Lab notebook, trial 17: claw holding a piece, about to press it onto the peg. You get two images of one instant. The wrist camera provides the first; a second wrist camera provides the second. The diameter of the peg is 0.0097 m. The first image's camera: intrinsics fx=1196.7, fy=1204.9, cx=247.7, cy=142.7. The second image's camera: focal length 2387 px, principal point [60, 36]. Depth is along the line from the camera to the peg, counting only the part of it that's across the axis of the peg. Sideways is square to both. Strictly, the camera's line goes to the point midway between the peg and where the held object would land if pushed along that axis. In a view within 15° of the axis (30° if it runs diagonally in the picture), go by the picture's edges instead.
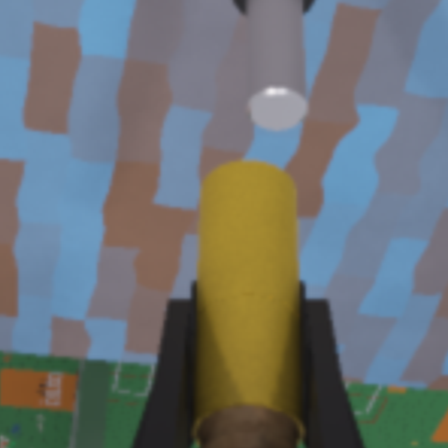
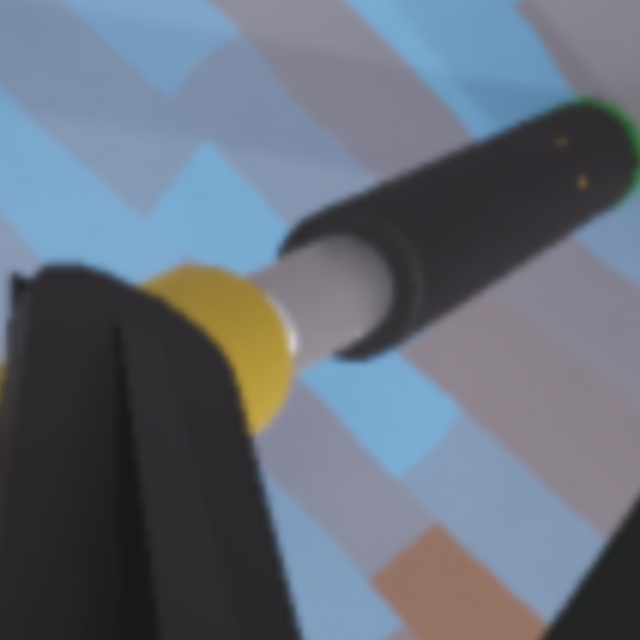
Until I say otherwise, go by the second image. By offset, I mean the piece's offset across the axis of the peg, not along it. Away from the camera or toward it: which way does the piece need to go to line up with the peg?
away

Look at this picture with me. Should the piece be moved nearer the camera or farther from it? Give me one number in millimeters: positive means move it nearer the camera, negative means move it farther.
-5.1 mm

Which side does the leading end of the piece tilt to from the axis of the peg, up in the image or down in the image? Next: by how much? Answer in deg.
2 degrees up

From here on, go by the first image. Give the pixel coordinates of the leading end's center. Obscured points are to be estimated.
[248, 191]

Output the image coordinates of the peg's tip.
[277, 112]

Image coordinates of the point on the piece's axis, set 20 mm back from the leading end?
[248, 301]

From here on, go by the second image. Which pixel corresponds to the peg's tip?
[238, 342]

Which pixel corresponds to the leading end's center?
[204, 354]

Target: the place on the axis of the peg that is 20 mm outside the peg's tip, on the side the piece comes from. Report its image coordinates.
[143, 393]

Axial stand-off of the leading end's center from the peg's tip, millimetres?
17.7 mm

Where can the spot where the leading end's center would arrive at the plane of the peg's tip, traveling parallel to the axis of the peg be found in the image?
[284, 311]

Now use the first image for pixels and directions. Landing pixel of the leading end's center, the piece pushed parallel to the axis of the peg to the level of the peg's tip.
[247, 103]

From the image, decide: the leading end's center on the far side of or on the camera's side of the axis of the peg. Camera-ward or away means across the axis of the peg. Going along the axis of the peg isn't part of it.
camera's side

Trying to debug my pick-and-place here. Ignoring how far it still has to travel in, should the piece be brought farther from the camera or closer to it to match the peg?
Farther
